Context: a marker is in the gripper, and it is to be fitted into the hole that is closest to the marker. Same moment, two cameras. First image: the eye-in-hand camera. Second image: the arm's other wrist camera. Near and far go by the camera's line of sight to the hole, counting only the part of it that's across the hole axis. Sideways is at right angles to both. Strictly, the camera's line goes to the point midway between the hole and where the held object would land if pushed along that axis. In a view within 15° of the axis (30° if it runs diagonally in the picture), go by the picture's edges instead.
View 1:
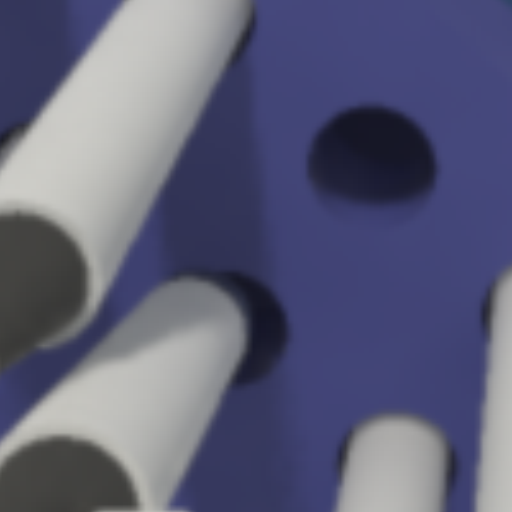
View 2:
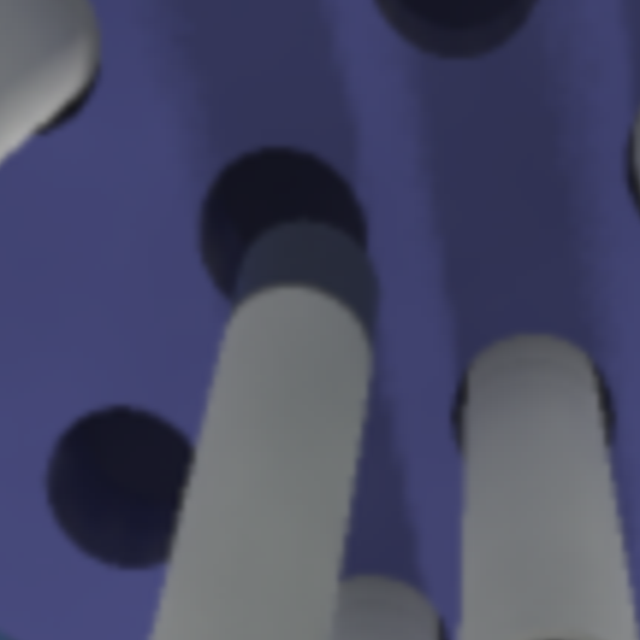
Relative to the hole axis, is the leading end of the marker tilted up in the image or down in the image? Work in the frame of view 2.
up

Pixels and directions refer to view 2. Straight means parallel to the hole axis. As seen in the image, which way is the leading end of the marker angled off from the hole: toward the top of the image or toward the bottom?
top
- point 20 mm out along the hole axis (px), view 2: (266, 279)
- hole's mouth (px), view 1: (226, 329)
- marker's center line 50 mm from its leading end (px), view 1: (154, 382)

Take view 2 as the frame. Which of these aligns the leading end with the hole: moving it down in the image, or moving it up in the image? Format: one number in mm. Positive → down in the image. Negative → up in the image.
-3
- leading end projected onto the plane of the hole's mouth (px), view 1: (206, 303)
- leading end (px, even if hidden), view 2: (311, 285)
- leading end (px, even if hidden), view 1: (199, 320)
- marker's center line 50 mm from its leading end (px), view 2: (251, 592)
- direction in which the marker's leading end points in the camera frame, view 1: [-0.04, -0.22, 0.98]
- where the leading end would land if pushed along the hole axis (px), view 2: (314, 274)
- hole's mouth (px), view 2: (283, 238)

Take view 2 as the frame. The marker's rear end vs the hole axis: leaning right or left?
left

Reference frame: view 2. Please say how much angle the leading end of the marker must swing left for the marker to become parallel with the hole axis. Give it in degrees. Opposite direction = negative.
3
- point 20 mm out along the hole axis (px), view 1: (201, 396)

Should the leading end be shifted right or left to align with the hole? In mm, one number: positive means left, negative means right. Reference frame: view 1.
-3

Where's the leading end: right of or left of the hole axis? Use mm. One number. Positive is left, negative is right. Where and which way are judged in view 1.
3

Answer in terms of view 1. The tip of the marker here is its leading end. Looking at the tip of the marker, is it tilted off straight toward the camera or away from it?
Away

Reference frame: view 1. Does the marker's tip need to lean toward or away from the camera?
It needs to lean toward the camera.
